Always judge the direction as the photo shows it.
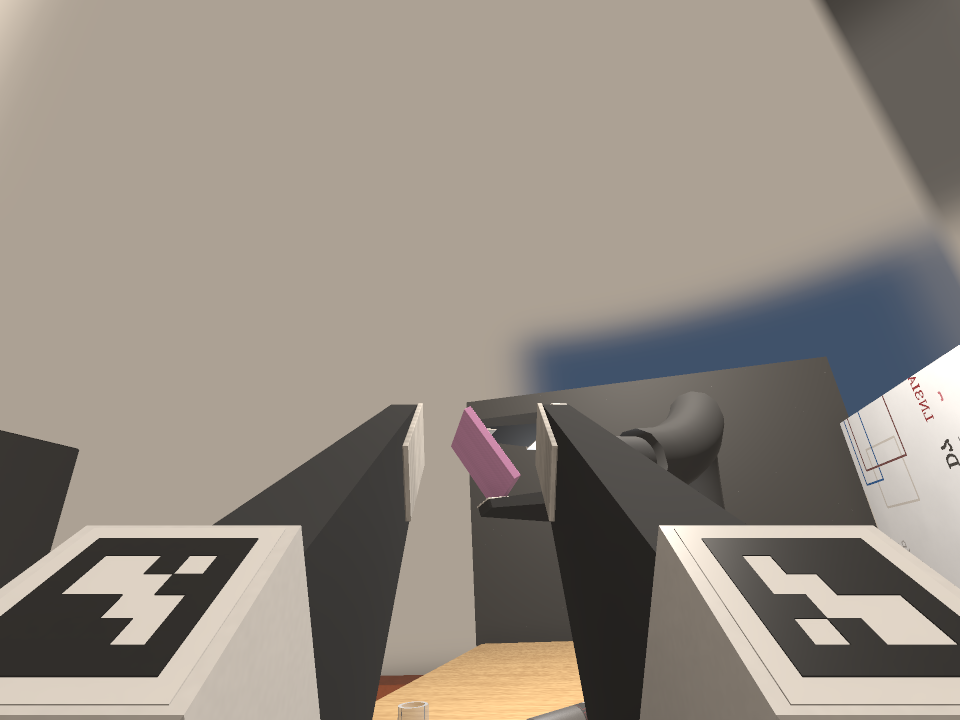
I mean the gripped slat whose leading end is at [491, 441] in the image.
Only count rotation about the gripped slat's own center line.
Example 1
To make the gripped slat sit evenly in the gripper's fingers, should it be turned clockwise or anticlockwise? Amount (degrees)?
clockwise, 19.8 deg
